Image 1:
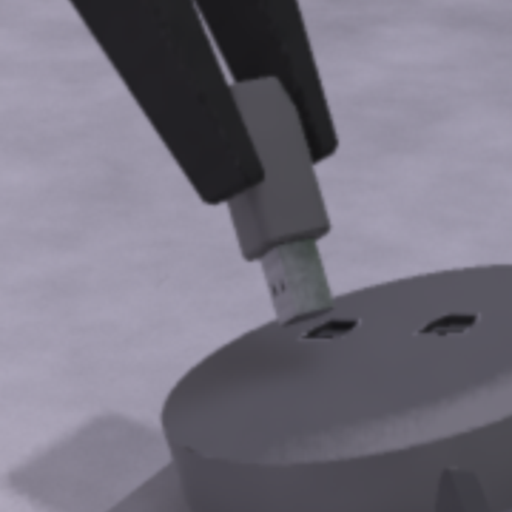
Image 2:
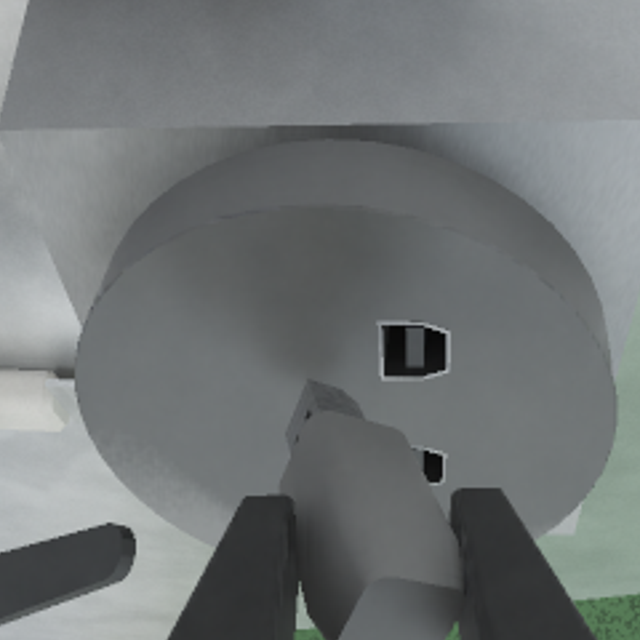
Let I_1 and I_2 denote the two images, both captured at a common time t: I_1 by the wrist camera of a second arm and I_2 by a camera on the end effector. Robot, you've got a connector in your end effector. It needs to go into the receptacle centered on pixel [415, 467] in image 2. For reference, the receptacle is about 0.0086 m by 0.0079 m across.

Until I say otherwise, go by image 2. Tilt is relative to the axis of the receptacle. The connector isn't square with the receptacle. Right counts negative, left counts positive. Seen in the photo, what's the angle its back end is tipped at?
-16°
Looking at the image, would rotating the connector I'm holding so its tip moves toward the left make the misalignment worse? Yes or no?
Yes
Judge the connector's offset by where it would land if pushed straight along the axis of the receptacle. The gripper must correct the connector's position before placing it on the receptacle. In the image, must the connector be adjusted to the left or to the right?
To the right
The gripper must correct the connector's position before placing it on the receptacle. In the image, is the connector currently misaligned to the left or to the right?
To the left
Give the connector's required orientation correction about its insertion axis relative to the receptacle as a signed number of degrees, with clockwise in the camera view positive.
-28°
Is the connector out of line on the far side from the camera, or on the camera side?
On the camera side, 17 mm.
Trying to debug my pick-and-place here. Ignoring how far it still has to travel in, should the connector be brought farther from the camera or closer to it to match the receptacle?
Farther
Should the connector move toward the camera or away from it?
away
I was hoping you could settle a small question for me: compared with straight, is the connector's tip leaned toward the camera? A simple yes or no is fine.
No
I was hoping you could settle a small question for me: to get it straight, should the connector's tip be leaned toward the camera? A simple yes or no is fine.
Yes
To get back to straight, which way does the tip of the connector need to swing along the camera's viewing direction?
Toward the camera
